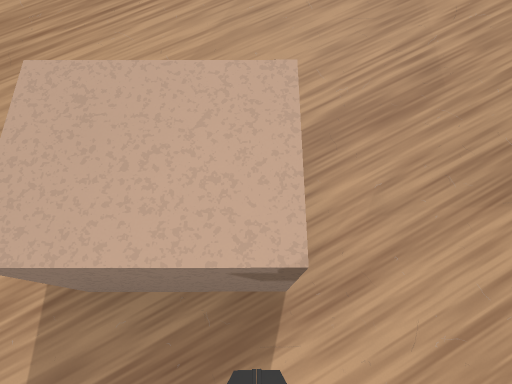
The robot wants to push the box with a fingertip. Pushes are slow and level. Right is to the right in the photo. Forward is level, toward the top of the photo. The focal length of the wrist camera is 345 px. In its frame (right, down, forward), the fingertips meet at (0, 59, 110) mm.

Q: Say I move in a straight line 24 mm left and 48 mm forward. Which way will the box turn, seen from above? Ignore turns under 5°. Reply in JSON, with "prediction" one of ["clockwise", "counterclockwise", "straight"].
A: {"prediction": "straight"}
